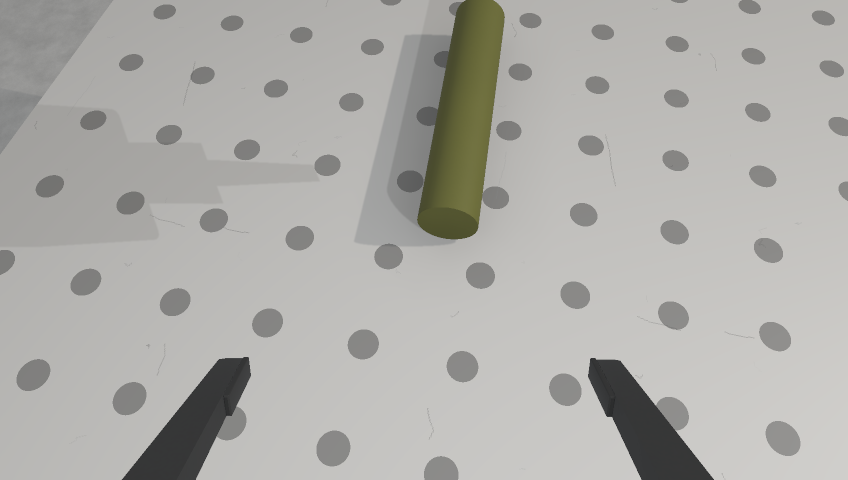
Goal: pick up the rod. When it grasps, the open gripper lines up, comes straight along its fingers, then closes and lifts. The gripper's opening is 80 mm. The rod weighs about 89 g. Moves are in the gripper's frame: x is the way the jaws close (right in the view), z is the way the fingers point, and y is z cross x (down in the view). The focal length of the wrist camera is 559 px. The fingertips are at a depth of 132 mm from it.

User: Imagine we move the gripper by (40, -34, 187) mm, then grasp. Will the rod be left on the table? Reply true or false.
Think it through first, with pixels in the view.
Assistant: Open fingertips: (420, 107) and (572, 108)
Their height above the table: 21 mm
Way in: clear.
The fingers overlap it by 17 mm from their tips.
Width at the pads: 27 mm
Once gripped, the pads press on it about 20° from head-on.
Weight: about 89 g
Center of mass: (465, 109)
The pads can hold that.
Answer: false
